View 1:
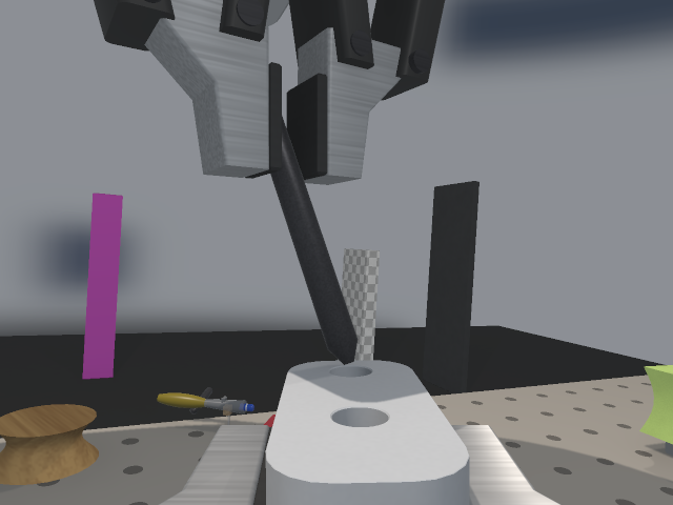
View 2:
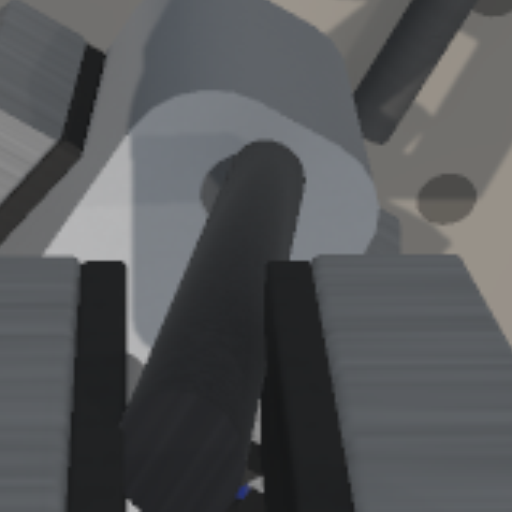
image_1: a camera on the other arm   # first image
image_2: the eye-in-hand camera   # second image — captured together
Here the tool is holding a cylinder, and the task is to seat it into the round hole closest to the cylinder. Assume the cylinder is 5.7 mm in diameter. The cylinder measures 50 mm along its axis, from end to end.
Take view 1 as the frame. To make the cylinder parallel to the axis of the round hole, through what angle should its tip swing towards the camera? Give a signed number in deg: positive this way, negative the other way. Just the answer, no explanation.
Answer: -11
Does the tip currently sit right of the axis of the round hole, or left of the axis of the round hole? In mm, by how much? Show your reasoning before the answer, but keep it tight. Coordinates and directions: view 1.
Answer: Tip at (349, 363), round hole at (350, 370)
Gap along the axis ≈ 0.5 mm
Pushed straight in, it lands at (349, 365)
Its miss has a component of 1.5 px left
Scale that way ≈ 5.71 px/mm
Offset = 1.5 / 5.71 = 0.3 mm
So: 0.3 mm left
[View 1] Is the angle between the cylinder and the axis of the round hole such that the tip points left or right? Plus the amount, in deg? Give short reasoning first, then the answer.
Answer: Tip at (349, 363)
30 mm back along its center line: (297, 209)
If it were straight, that would be at (347, 194)
The difference has a component of 51.8 px left
At about 5.45 px/mm, that's 51.8 / 5.45 = 9.5 mm
Its back end leans asin(9.5 / 30) = 18° that way, so its tip points right
So: 18° right
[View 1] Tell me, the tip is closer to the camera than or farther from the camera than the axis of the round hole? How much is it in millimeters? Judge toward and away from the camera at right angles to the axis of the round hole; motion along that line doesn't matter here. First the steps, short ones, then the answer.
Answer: View 1: tip at (349, 363), round hole at (350, 370)
View 2: tip at (270, 167), round hole at (248, 194)
Let g be the gap along the axis, d the offset away from view 1's camera, and s the offset to the right in view 1
s ≈ -0.3 mm
In view 1 it looks 1.3 mm out along the axis: 0.97 g + 0.26 d = 1.3
In view 2 it looks -1.9 mm out along the axis: 0.57 g - 0.62 d + 0.54 s = -1.9
Solving: g = 0.5 mm, d = 3.2 mm
So: 3.2 mm farther
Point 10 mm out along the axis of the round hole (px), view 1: (350, 312)
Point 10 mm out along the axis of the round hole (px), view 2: (256, 278)
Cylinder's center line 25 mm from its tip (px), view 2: (237, 271)
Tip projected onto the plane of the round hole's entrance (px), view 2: (269, 163)
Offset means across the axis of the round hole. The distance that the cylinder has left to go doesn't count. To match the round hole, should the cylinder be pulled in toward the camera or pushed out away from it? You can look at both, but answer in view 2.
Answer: Pushed out
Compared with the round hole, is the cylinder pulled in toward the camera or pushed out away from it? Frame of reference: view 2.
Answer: Pulled in
